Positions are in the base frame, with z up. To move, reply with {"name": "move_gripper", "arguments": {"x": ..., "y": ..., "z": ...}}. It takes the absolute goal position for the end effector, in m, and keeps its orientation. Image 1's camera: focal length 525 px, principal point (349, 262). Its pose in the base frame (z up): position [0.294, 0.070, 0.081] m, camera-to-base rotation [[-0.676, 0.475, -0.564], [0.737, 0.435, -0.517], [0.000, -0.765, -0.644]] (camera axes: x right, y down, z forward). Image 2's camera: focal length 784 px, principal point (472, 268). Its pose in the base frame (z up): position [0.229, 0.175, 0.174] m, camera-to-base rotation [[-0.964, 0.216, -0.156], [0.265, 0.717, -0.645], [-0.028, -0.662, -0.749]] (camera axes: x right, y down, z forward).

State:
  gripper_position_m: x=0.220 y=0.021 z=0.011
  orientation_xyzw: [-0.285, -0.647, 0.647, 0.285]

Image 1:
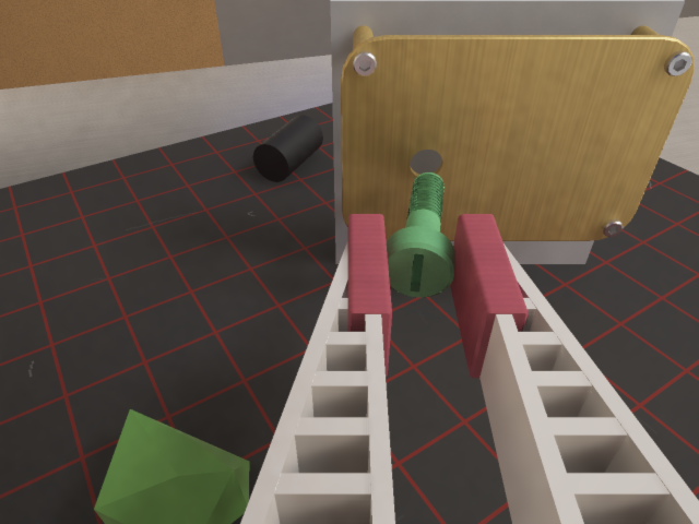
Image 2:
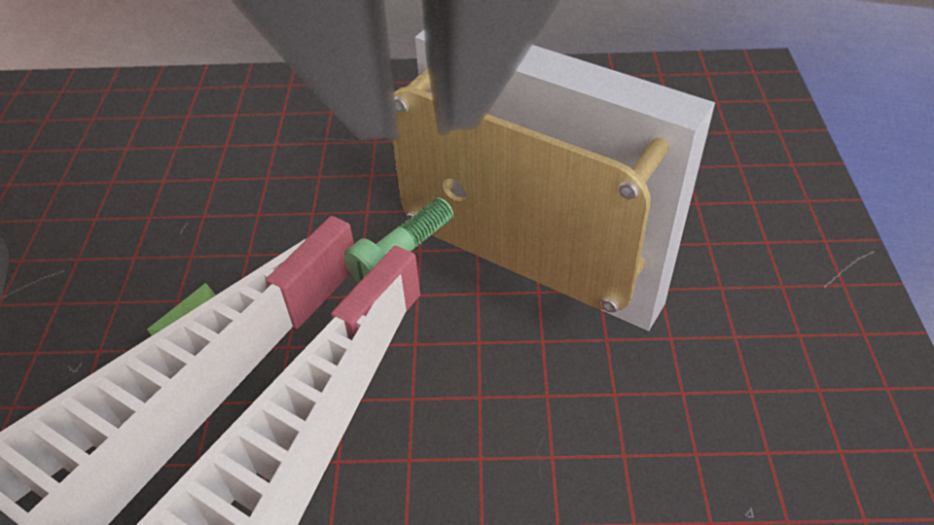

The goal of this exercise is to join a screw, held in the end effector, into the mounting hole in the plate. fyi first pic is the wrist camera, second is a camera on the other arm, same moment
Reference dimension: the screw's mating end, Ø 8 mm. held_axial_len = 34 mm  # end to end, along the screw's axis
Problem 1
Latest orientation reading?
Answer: [-0.285, -0.647, 0.647, 0.285]
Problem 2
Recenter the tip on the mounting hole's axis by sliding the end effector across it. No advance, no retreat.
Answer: {"name": "move_gripper", "arguments": {"x": 0.220, "y": 0.021, "z": 0.014}}
